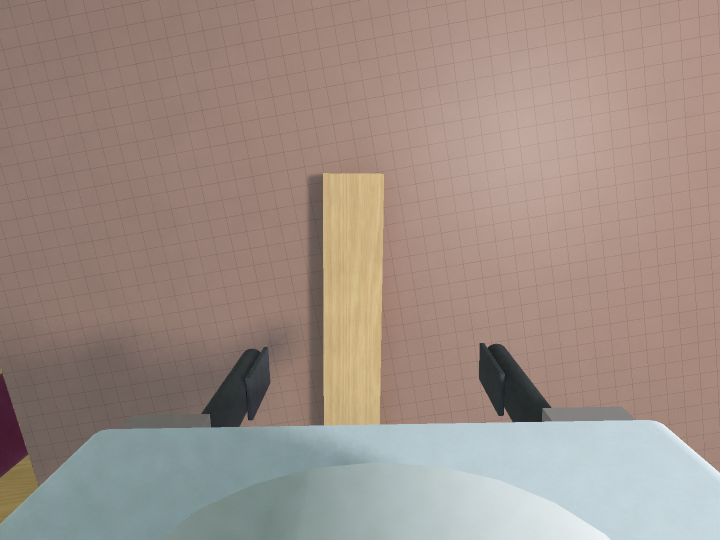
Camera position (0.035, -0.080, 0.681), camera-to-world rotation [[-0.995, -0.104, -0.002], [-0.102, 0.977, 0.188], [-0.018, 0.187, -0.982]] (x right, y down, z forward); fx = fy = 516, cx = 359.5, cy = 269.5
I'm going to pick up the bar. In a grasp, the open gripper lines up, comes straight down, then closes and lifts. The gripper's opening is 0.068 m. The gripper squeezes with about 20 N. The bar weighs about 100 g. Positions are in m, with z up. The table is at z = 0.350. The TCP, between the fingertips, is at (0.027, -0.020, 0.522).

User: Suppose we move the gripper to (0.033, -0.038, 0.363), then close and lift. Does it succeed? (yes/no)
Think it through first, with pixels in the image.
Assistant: Open fingertips: (310, 242) and (419, 239)
Their height above the table: 0.013 m
Way in: clear.
The fingers overlap it by 0.010 m from their tips.
Width at the pads: 0.036 m
Once gripped, the pads press on it about 5° from head-on.
Weight: about 100 g
Center of mass: (352, 335), 0.062 m horizontally from the middle of where it's gripped
The pads can hold that.
Answer: yes
